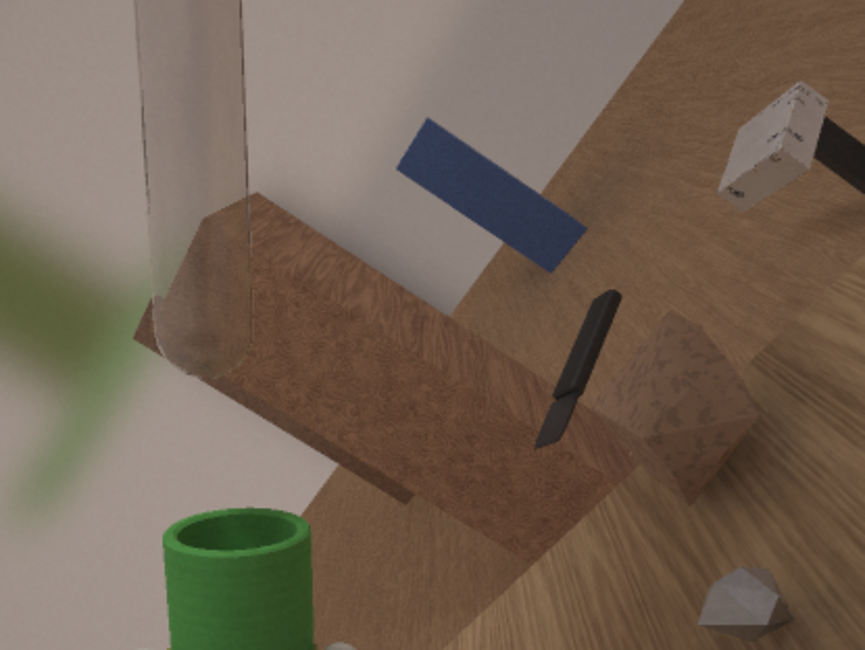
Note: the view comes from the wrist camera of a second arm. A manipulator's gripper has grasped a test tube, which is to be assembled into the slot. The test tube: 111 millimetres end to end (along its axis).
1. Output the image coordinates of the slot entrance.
[237, 528]

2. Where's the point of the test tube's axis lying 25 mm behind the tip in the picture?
[198, 212]

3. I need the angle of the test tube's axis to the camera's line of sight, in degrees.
86

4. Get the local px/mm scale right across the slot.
6.3

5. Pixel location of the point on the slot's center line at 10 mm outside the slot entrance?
[234, 467]

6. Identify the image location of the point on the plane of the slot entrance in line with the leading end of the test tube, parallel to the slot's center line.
[215, 521]

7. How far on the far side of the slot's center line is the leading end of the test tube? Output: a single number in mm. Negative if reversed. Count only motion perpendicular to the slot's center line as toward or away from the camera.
4.3

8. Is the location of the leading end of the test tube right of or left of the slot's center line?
left

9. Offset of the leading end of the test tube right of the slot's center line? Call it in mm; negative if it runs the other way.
-3.5
